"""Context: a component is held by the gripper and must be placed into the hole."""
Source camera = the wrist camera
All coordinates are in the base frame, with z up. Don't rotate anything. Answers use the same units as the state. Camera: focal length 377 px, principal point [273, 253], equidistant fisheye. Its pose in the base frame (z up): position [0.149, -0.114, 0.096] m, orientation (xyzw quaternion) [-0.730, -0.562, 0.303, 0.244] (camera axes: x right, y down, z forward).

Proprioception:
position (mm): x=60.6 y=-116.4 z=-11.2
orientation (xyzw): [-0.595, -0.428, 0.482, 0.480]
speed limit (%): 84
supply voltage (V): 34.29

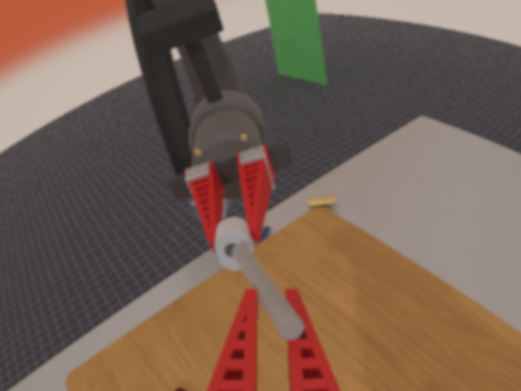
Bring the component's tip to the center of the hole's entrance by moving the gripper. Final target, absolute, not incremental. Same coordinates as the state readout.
x=55.3 y=-120.6 z=-14.0
